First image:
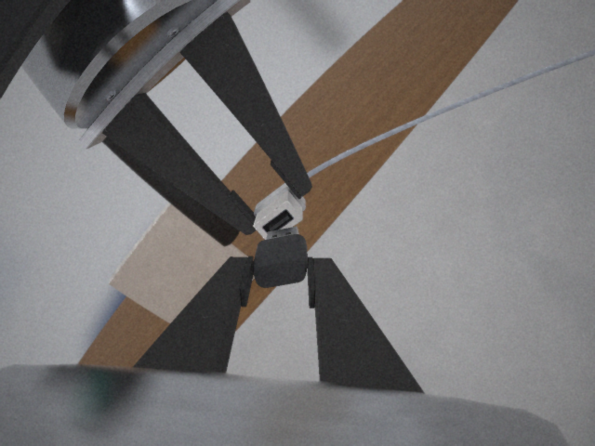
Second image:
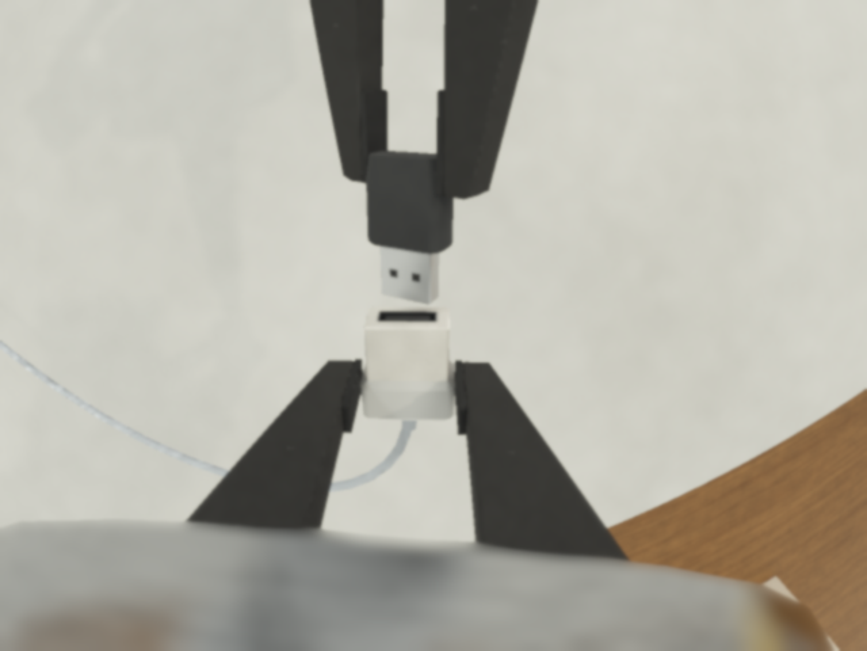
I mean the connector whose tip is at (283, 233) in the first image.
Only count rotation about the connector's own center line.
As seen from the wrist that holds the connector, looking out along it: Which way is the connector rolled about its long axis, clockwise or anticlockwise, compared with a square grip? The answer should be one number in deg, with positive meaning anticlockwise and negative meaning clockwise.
12.7

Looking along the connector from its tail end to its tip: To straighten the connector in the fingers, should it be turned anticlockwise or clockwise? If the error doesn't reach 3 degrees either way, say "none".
Clockwise

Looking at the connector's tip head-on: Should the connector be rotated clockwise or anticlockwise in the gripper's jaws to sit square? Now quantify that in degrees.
Anticlockwise, 12.7 degrees

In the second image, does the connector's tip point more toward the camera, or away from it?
Away

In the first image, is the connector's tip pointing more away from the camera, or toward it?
Away
